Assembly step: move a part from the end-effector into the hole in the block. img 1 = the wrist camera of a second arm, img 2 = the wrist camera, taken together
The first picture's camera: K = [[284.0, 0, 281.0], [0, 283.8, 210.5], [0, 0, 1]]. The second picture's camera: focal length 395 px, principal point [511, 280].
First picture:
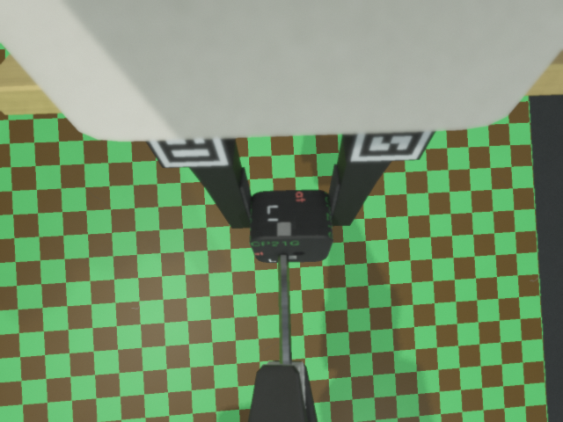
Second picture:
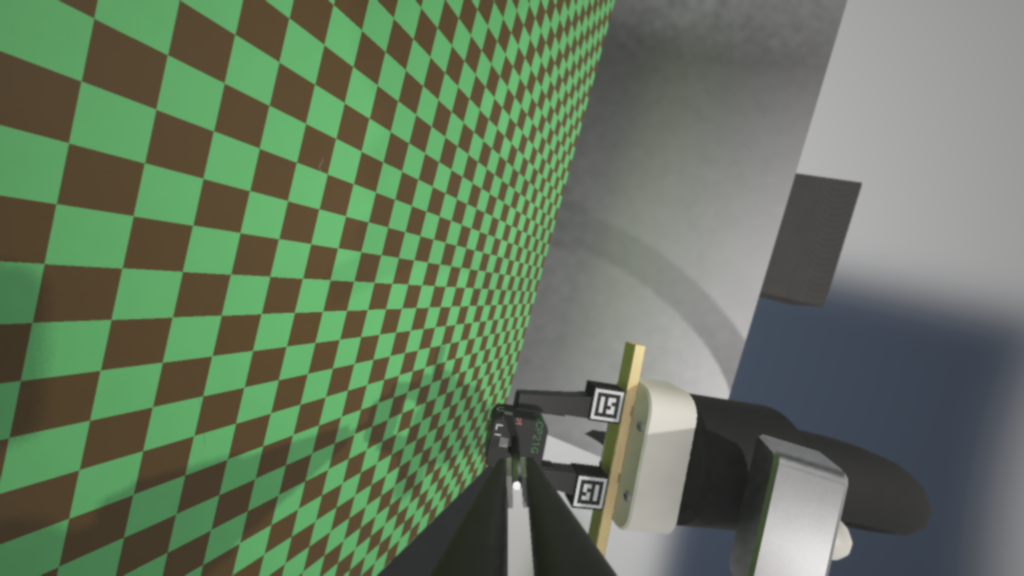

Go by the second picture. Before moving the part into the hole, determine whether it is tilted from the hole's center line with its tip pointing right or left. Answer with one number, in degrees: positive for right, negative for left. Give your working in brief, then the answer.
Tip at [514, 439]
30 mm back along its center line: [516, 471]
If it were straight, that would be at [523, 472]
The difference has a component of 6.4 px left
At about 2.65 px/mm, that's 6.4 / 2.65 = 2.4 mm
Its tail end leans asin(2.4 / 30) = 5° that way, so its tip points right
Answer: 5
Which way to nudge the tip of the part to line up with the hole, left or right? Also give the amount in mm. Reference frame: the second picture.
left, 2.4 mm
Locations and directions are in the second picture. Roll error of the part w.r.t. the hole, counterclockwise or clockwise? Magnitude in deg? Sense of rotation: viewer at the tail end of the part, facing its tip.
Hard to tell from this view: probably between 19° clockwise and 10° counterclockwise. I'd look again from closer, or from another side.
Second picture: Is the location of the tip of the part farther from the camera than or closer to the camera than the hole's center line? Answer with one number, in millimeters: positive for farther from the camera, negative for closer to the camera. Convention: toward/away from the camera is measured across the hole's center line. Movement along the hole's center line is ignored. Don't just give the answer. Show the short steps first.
The second picture: tip at [514, 439], hole at [512, 449]
The first picture: tip at [283, 255], hole at [298, 253]
Let g be the gap along the axis, d the offset away from the second picture's camera, and s the offset to the right in the second picture
s ≈ 2.4 mm
In the second picture it looks -4.0 mm out along the axis: 0.42 g + 0.91 d - 0.01 s = -4.0
In the first picture it looks 0.4 mm out along the axis: 0.95 g - 0.11 d - 0.28 s = 0.4
Solving: g = 0.6 mm, d = -4.6 mm
Answer: -4.6
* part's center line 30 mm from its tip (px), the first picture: [285, 355]
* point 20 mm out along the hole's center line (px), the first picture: [301, 316]
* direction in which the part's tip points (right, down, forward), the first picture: [-0.02, -0.93, 0.36]
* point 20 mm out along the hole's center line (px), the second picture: [516, 471]
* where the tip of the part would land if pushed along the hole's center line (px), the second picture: [514, 438]
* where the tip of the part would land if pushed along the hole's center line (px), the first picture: [283, 253]
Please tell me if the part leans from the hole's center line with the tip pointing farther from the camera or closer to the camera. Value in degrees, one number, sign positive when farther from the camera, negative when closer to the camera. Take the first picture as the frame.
-5
